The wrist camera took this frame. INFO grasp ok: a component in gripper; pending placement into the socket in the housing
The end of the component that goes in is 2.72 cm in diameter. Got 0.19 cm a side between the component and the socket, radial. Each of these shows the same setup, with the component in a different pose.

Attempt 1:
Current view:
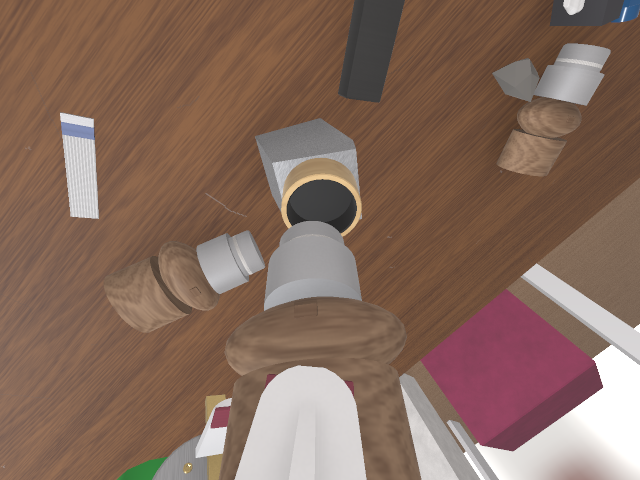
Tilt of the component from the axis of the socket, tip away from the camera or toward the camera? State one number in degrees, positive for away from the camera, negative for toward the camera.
-5.6

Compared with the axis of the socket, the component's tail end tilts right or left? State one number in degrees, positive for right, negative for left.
-0.3
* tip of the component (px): (311, 244)
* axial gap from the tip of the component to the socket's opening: 17 mm

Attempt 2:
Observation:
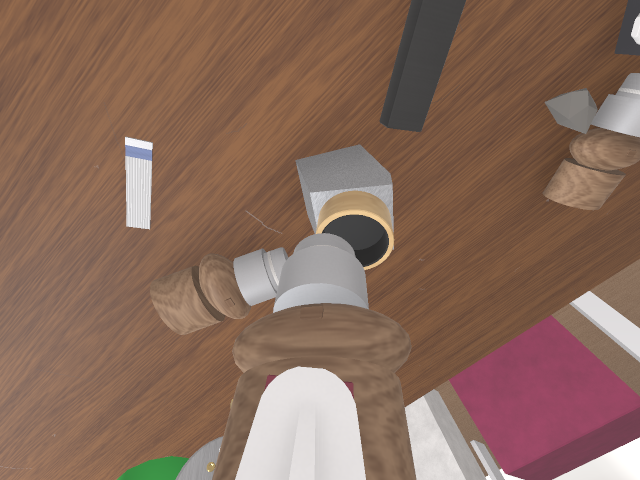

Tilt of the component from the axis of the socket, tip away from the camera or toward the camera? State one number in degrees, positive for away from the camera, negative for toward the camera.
0.3

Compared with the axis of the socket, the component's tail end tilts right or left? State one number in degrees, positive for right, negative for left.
2.5
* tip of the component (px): (324, 256)
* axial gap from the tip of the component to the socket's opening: 12 mm

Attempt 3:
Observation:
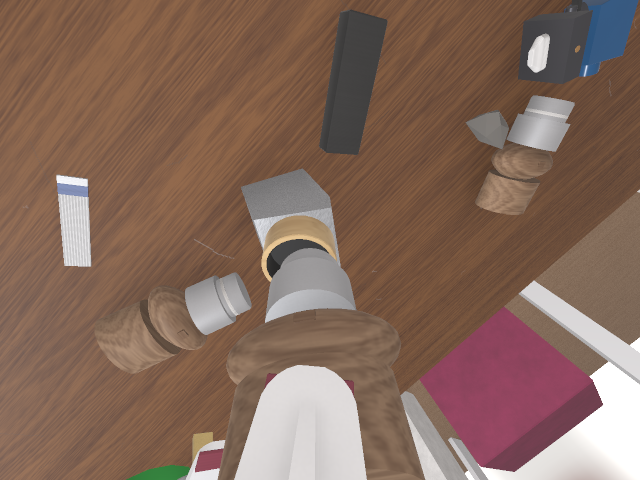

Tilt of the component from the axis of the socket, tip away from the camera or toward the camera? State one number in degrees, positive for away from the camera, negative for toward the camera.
5.0

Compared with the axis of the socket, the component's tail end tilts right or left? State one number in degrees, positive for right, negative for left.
0.5
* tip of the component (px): (309, 272)
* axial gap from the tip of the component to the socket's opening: 9 mm

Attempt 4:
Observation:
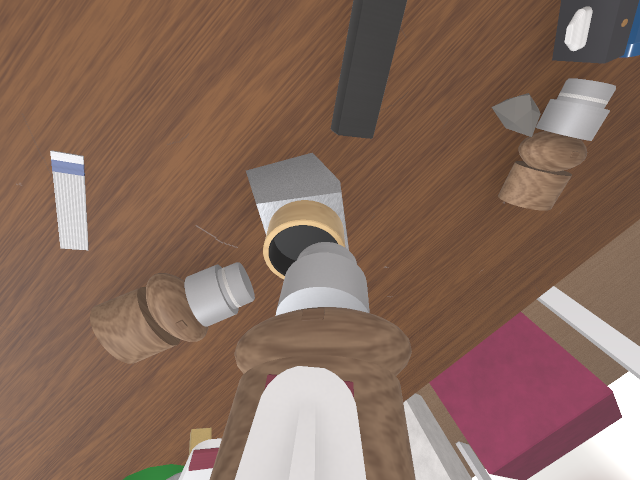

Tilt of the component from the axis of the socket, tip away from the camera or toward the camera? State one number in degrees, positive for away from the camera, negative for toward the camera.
2.4

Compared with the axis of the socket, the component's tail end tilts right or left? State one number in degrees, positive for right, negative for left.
-3.5
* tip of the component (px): (326, 265)
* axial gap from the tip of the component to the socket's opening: 2 mm

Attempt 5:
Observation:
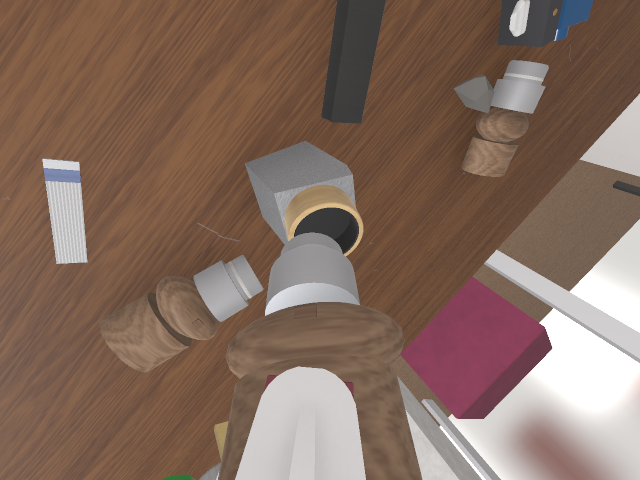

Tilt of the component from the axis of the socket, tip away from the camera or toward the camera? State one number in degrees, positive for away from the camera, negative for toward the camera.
2.5

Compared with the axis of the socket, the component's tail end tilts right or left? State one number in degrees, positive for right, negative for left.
-8.9
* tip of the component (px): (311, 256)
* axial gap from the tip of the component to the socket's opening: 14 mm

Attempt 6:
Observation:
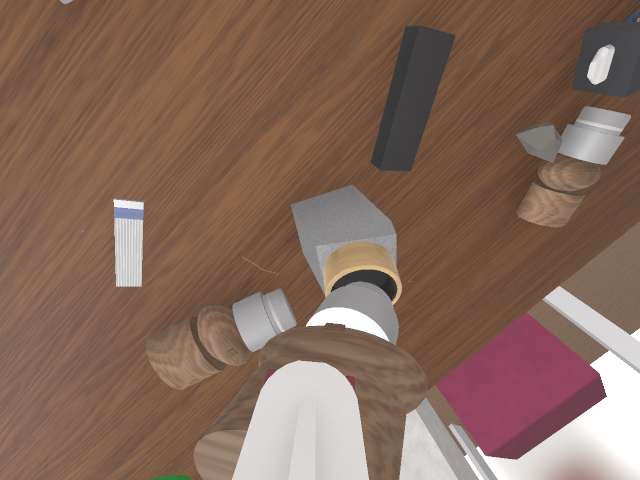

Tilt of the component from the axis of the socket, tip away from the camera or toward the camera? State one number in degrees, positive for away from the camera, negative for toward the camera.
25.5

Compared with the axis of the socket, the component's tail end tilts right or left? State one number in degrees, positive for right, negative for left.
-17.2
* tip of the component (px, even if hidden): (364, 307)
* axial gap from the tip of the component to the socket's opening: 7 mm

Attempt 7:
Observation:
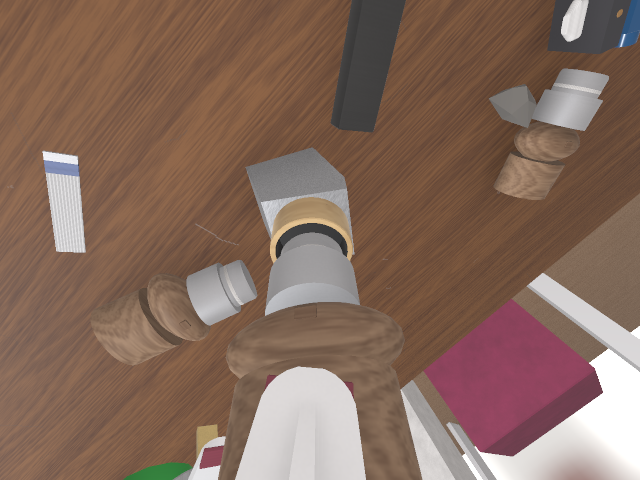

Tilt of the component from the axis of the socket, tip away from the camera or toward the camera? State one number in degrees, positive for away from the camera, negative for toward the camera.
0.0

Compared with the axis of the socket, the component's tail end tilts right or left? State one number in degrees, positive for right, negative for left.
0.0
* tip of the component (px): (311, 256)
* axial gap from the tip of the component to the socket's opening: 2 mm
